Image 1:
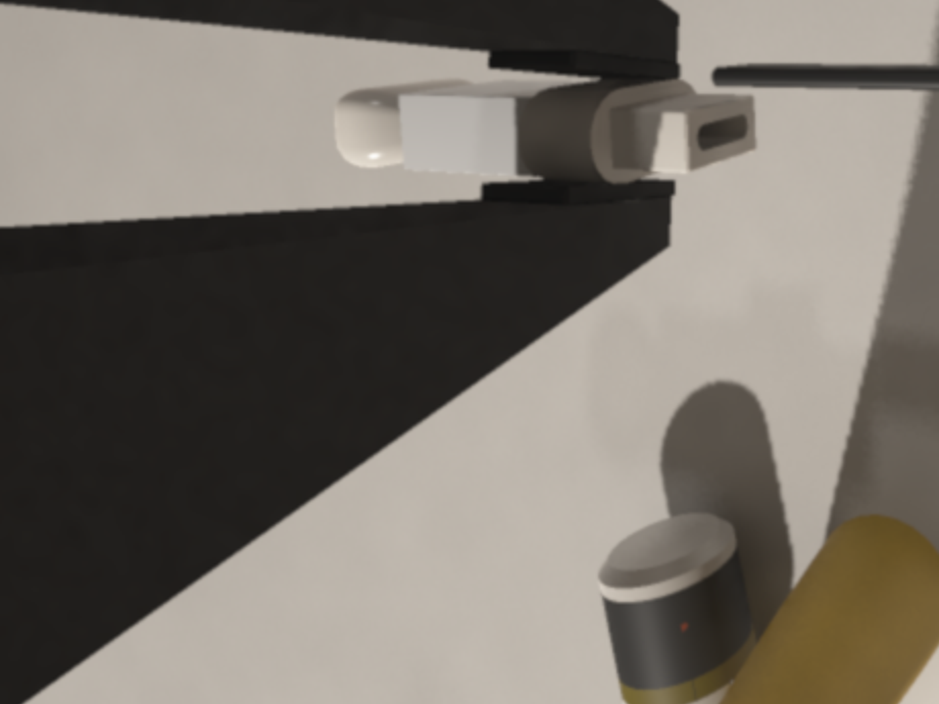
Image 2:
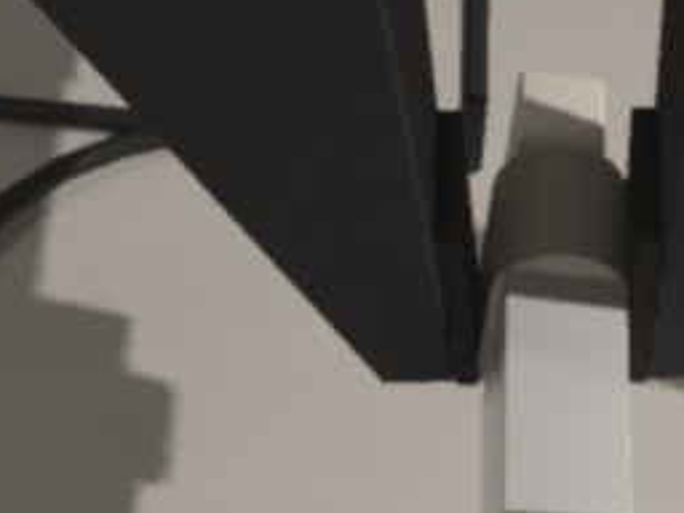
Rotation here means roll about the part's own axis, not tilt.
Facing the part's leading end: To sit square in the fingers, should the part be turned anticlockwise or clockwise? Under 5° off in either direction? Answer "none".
Clockwise
